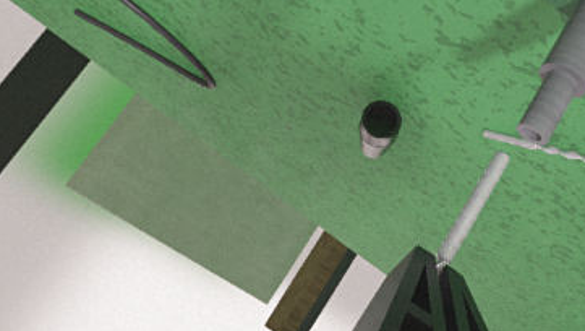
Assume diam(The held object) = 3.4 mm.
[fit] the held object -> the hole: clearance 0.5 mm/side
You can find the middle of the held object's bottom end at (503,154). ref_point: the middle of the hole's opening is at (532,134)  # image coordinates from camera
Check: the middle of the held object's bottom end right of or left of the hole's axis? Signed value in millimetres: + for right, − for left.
-3.1

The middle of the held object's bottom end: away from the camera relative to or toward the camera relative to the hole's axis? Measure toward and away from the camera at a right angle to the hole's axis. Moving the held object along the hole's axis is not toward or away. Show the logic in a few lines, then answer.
Leading end at (503,154), hole at (532,134)
Gap along the axis ≈ 10.3 mm
Pushed straight in, it lands at (527,113)
Its miss has a component of 16.0 px toward the camera
Scale that way ≈ 2.11 px/mm
Offset = 16.0 / 2.11 = 7.6 mm
So: toward

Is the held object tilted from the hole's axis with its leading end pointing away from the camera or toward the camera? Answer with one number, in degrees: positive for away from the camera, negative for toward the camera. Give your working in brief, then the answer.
Leading end at (503,154)
20 mm back along its center line: (454,239)
If it were straight, that would be at (454,239)
The difference has a component of 0.0 px away from the camera
At about 1.21 px/mm, that's 0.0 / 1.21 = 0.0 mm
Its back end leans asin(0.0 / 20) = 0° that way
So: 0
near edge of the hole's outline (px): (534,131)
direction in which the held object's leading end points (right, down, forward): [0.50, -0.84, 0.23]
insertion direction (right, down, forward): [0.50, -0.84, 0.23]
